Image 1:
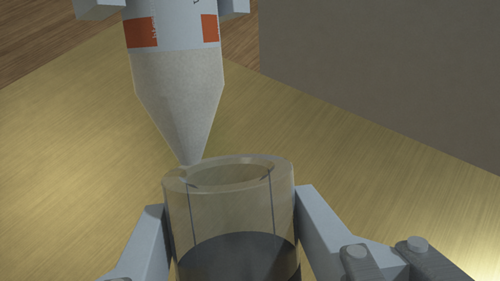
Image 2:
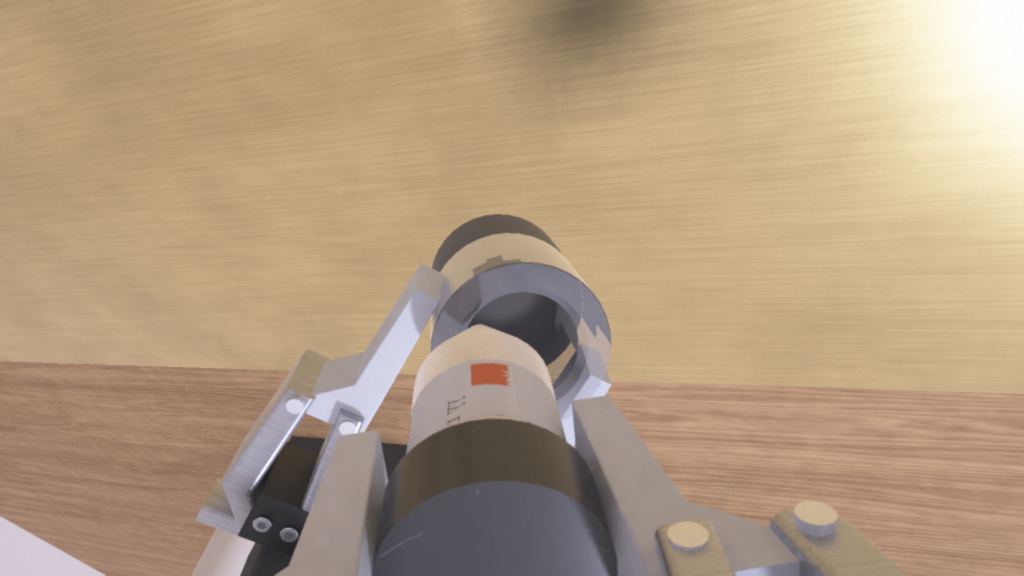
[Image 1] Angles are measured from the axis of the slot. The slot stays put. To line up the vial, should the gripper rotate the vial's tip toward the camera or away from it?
Rotate the tip 6° toward the camera.

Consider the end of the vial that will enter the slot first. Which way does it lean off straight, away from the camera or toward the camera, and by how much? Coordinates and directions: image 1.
Away from the camera, 6°

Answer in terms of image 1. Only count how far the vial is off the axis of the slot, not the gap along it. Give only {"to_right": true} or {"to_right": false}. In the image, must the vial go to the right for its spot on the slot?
{"to_right": true}

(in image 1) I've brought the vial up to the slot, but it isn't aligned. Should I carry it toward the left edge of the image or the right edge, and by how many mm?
The right edge, 12.2 mm
